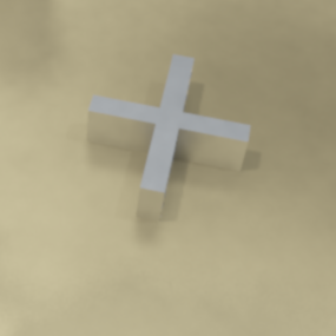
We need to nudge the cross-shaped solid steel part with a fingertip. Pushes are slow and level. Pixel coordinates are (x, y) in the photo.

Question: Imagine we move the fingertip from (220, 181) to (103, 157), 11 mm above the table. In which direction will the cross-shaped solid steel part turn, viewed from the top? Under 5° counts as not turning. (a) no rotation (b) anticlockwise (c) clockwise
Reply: c

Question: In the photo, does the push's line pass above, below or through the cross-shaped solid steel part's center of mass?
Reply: Below it
